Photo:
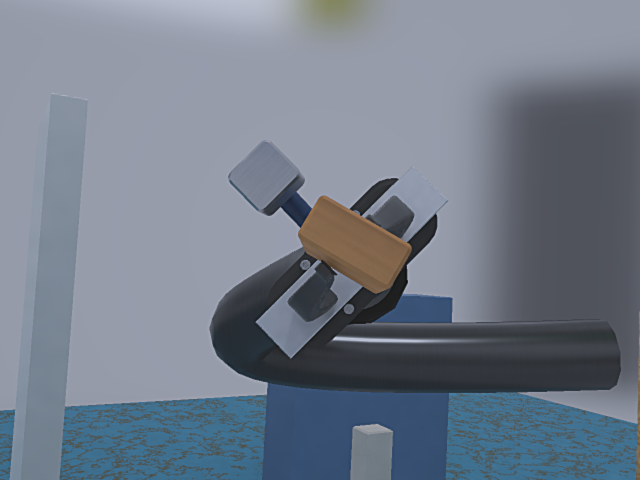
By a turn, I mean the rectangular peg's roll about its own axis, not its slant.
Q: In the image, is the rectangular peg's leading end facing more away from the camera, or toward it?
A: toward

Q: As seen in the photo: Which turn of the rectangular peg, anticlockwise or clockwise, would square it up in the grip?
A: clockwise

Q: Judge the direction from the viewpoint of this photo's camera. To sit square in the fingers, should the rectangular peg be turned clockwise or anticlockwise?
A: clockwise
